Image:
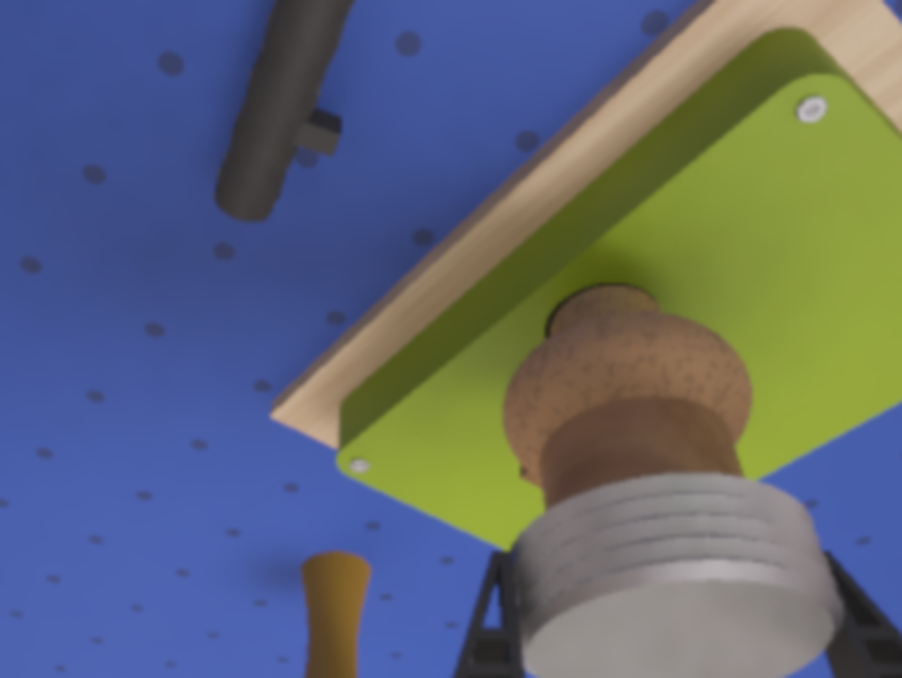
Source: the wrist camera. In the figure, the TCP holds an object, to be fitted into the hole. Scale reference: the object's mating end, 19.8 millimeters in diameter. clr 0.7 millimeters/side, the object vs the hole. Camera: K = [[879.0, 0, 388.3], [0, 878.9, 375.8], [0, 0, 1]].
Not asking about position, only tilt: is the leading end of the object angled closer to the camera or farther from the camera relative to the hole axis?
Closer
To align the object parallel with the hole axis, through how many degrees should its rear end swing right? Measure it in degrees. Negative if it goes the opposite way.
1
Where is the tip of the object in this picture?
[605, 323]
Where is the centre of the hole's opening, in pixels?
[602, 326]
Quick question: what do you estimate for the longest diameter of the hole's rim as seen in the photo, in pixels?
118
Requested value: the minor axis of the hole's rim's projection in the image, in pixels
81
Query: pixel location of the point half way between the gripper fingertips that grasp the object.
[656, 560]
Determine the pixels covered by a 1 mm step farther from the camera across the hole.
3.9
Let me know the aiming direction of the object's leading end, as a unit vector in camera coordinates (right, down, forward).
[0.01, -0.76, 0.65]
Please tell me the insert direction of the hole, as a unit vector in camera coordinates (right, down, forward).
[0.00, -0.73, 0.69]
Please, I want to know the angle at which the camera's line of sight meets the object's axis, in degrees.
47
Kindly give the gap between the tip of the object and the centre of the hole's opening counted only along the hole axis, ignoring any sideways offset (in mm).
1.6
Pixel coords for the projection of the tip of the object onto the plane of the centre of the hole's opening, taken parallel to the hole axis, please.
[603, 317]
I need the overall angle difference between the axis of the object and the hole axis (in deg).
3
